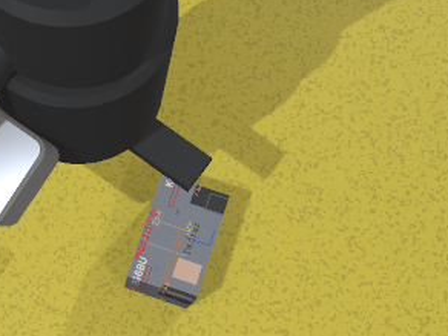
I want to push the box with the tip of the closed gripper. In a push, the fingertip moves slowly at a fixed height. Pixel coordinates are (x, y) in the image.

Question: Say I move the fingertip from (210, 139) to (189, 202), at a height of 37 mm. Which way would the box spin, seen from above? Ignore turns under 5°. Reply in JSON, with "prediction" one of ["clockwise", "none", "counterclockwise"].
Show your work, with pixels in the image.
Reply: In the image, it goes mostly down.
The center of mass is at (174, 243). Projected to the push's height, it's at (177, 237).
The push's line passes through the center of mass.
Pushing down, through the center of mass, slides it with almost no turn.
Answer: {"prediction": "none"}
